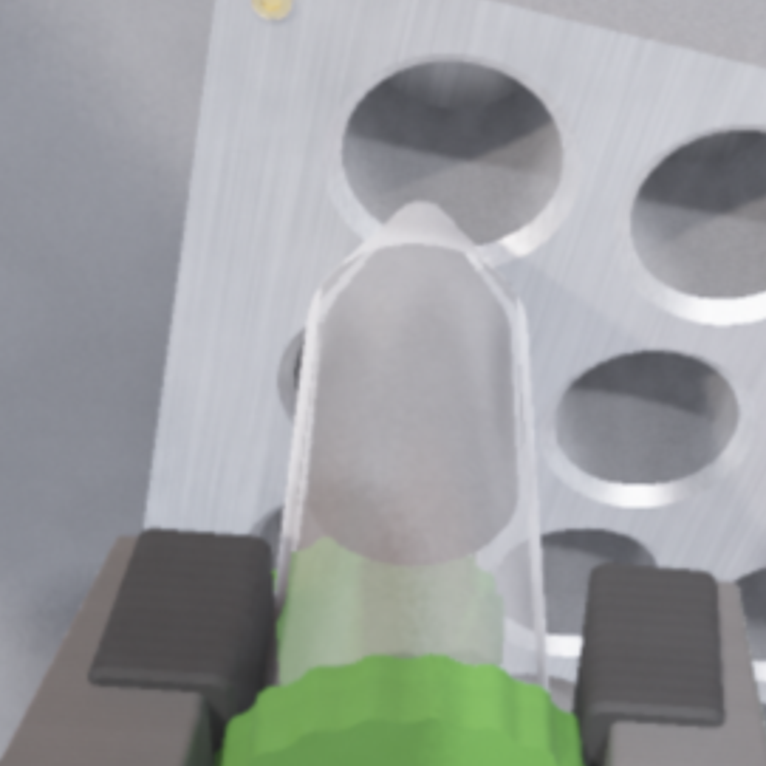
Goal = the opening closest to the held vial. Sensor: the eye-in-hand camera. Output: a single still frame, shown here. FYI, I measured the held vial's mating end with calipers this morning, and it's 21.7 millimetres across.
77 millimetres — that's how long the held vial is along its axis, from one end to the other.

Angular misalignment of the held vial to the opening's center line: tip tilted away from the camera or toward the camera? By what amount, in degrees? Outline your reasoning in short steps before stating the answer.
Tip at (421,222)
50 mm back along its center line: (411,557)
If it were straight, that would be at (408,567)
The difference has a component of 10.0 px toward the camera
At about 7.86 px/mm, that's 10.0 / 7.86 = 1.3 mm
Its back end leans asin(1.3 / 50) = 1° that way, so its tip points away from the camera
=> 1° away
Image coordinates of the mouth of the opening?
(453,168)
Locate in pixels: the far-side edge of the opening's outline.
(450,257)
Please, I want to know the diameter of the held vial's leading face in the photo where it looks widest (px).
50
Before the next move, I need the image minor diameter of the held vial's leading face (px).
41
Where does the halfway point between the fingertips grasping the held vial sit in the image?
(429,639)
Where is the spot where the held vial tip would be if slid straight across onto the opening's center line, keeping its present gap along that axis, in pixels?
(452,223)
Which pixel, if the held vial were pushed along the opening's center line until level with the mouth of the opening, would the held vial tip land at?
(423,167)
